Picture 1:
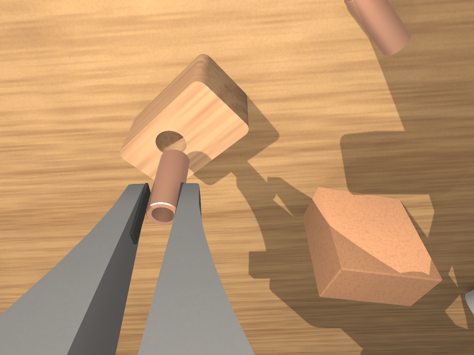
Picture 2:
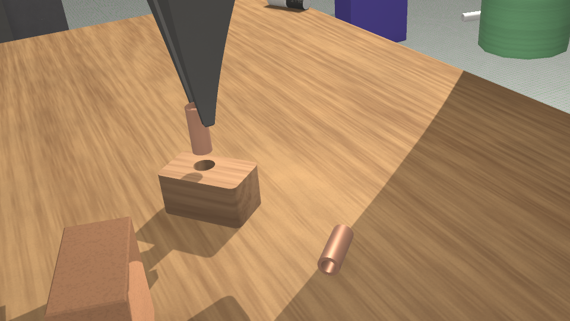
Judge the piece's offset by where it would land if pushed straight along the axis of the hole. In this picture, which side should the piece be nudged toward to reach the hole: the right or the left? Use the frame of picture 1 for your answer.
It should be nudged toward the left.
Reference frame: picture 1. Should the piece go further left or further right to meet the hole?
left
